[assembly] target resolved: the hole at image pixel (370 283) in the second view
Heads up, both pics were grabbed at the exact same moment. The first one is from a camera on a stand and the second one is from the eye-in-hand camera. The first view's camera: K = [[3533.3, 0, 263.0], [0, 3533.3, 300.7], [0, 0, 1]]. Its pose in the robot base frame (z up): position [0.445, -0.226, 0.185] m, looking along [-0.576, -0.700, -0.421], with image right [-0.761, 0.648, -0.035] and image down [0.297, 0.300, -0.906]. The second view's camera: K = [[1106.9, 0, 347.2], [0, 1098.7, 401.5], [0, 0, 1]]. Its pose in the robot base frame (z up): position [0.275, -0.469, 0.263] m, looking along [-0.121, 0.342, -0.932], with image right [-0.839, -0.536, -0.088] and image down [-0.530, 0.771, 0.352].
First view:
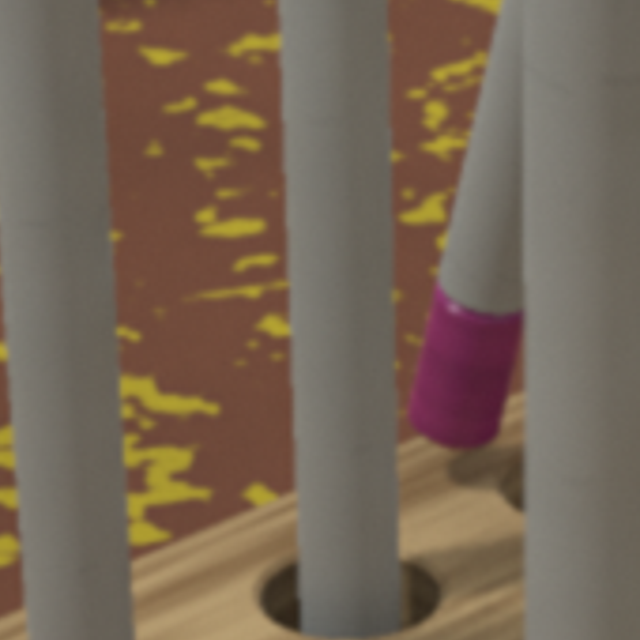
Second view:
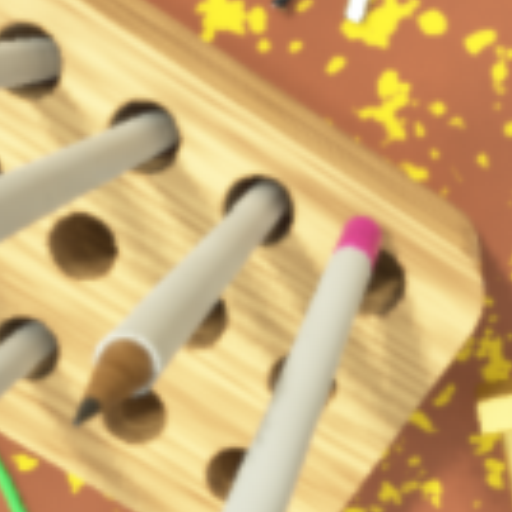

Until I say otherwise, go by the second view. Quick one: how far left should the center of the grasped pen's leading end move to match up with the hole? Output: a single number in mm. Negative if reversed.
-1.1
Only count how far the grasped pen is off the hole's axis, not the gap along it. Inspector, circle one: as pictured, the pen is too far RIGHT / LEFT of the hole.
Left
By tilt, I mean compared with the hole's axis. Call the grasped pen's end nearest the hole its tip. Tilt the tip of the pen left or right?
Left
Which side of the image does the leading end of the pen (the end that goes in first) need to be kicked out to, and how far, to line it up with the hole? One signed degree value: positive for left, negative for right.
5°
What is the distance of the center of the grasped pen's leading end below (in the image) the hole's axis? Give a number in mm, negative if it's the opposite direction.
-11.4
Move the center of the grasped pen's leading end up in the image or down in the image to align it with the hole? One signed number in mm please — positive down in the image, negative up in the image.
11.4
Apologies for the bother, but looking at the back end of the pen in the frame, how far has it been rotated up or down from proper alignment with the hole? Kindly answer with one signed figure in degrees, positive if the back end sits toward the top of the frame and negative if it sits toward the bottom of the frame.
-14°
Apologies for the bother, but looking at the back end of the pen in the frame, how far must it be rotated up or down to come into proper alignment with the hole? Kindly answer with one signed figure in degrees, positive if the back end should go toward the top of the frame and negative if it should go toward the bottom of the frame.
+14°
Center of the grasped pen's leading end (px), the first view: [451, 428]
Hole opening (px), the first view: [586, 481]
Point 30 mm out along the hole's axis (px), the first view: [588, 152]
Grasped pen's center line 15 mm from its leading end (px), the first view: [486, 282]
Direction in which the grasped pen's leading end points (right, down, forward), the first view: [-0.16, 0.82, 0.55]
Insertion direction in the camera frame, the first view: [0.04, 0.91, 0.42]
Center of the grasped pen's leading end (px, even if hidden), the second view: [363, 232]
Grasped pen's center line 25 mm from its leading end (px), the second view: [339, 292]
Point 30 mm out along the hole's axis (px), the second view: [358, 325]
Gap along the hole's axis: 4.2 mm
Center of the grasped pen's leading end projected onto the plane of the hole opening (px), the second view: [364, 228]
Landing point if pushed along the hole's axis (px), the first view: [452, 472]
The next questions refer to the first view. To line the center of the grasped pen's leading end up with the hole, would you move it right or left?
Right
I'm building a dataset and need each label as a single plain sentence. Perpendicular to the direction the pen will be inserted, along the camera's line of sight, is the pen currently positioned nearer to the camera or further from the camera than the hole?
It is positioned further from the camera.
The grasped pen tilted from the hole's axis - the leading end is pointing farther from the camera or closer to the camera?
Farther
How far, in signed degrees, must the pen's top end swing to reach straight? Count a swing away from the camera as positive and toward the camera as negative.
+8°
